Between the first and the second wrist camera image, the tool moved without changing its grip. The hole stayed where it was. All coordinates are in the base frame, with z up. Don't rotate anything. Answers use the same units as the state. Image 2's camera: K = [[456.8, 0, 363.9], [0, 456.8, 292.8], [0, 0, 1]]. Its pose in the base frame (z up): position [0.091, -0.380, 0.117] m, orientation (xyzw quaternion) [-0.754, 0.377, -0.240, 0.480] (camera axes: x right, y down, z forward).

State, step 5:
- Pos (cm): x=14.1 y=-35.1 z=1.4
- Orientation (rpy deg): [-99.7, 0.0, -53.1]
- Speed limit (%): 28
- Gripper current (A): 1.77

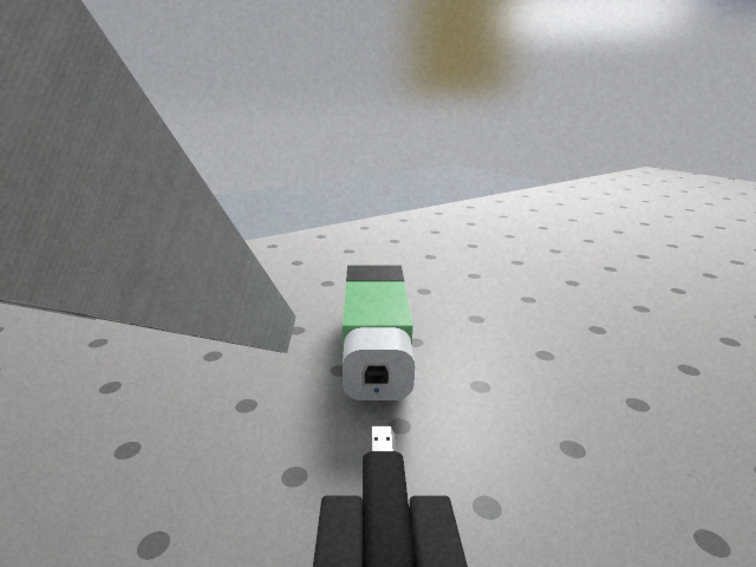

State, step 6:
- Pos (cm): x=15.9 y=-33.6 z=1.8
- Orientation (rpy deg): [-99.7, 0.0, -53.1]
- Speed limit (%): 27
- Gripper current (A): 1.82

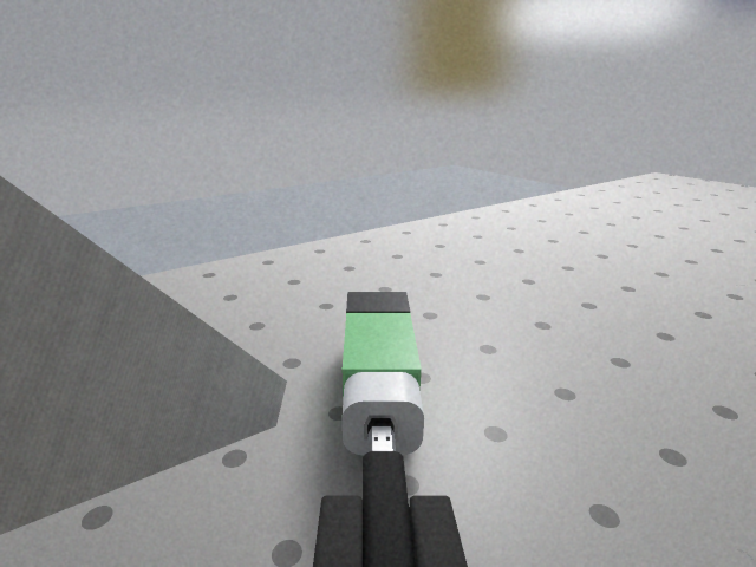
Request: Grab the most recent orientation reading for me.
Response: [-99.7, 0.0, -53.1]
